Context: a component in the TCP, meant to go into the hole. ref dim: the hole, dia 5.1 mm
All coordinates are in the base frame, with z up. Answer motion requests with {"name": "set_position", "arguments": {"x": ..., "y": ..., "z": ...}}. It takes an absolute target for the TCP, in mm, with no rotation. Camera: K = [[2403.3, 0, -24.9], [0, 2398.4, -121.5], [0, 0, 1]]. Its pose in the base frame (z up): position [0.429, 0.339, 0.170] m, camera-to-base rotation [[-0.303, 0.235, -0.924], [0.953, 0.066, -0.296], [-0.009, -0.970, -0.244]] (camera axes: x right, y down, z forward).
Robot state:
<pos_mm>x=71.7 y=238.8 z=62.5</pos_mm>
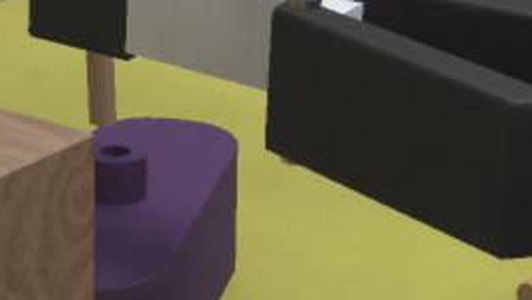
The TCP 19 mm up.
{"name": "set_position", "arguments": {"x": 71.7, "y": 238.8, "z": 81.5}}

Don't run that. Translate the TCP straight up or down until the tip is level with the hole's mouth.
{"name": "set_position", "arguments": {"x": 71.7, "y": 238.8, "z": 56.2}}
